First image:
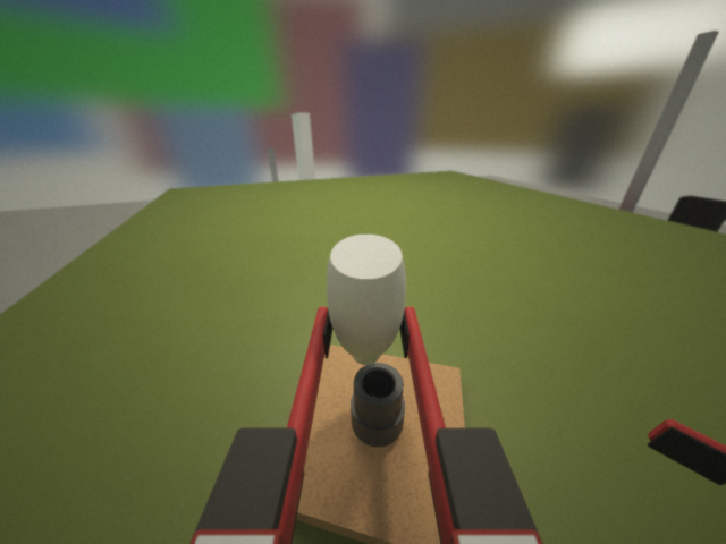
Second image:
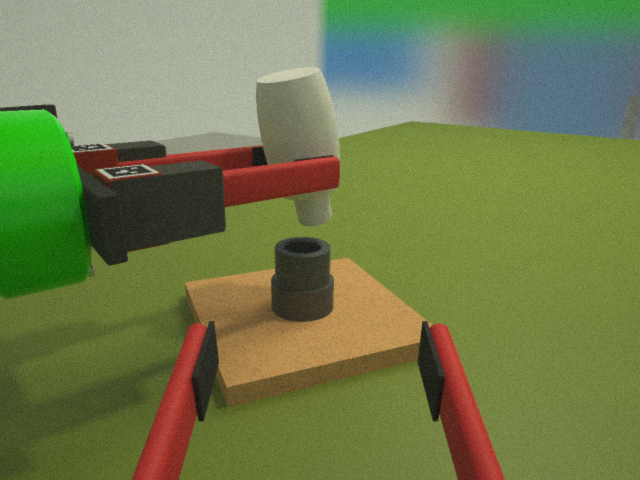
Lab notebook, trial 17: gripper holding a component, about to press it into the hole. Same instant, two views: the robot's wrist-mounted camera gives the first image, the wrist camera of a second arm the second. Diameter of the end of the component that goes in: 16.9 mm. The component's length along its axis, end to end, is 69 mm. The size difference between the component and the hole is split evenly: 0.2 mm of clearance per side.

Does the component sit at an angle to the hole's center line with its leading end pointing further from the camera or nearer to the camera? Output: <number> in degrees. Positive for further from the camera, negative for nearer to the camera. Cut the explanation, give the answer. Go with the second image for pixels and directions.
8
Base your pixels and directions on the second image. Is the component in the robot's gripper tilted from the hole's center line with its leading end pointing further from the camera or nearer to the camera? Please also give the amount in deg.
further, 8°
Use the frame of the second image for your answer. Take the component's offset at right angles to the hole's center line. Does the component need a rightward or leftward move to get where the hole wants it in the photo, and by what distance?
Leftward, 6 mm
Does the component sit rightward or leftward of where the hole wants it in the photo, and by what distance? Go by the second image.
Rightward, 6 mm
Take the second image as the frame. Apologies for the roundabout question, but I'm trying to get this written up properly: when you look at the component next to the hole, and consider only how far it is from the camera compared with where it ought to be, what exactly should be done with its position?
Move it closer to the camera
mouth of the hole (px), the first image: (378, 382)
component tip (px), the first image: (366, 351)
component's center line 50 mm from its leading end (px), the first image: (366, 288)
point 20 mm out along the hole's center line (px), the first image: (379, 354)
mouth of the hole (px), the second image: (302, 246)
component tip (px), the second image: (315, 218)
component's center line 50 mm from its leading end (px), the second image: (296, 118)
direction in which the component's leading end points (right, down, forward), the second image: [0.17, 0.87, 0.46]
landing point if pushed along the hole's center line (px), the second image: (315, 237)
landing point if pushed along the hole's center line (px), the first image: (366, 363)
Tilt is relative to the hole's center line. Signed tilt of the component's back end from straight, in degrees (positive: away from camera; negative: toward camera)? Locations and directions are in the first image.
-13°
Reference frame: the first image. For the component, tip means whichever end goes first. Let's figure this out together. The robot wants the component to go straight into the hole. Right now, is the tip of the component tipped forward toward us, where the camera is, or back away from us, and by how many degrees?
Back away from us, 13 degrees.
